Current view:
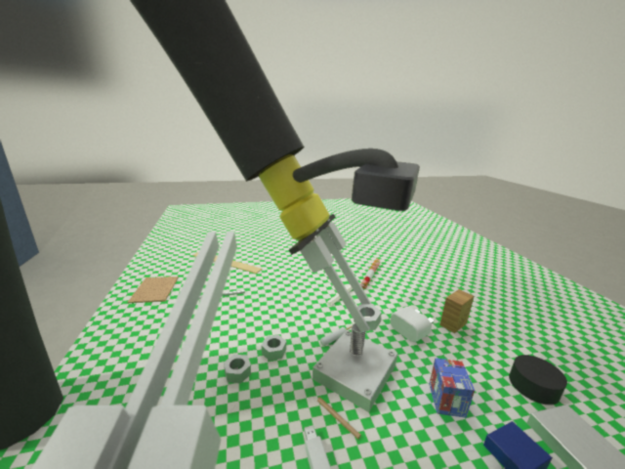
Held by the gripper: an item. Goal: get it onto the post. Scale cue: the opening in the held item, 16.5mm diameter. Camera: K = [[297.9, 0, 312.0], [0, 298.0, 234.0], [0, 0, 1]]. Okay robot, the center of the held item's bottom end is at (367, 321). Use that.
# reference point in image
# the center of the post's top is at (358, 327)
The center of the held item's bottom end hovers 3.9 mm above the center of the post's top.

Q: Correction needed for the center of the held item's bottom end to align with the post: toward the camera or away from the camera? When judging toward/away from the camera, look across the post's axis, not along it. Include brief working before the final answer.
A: Lower end at (367, 321), post at (358, 327)
Gap along the axis ≈ 3.9 mm
Pushed straight on, it lands at (367, 324)
Its miss has a component of 3.9 px away from the camera
Scale that way ≈ 0.59 px/mm
Offset = 3.9 / 0.59 = 6.6 mm
=> toward
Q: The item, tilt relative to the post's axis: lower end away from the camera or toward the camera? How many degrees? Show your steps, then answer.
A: Lower end at (367, 321)
10 mm back along its center line: (367, 314)
If it were straight, that would be at (368, 314)
The difference has a component of 0.7 px toward the camera
At about 0.56 px/mm, that's 0.7 / 0.56 = 1.2 mm
Its back end leans asin(1.2 / 10) = 7° that way, so its lower end points away from the camera
=> away, 7 degrees
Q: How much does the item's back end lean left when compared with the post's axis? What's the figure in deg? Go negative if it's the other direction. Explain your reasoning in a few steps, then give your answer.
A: Lower end at (367, 321)
10 mm back along its center line: (367, 314)
If it were straight, that would be at (368, 314)
The difference has a component of 1.0 px left
At about 0.95 px/mm, that's 1.0 / 0.95 = 1.1 mm
Its back end leans asin(1.1 / 10) = 6° that way, so its lower end points right
=> 6
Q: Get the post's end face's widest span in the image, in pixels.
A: 14 px
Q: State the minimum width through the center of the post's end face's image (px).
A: 9 px
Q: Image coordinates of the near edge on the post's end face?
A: (358, 331)
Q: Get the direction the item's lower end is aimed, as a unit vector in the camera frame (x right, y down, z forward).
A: [0.10, 0.89, 0.45]
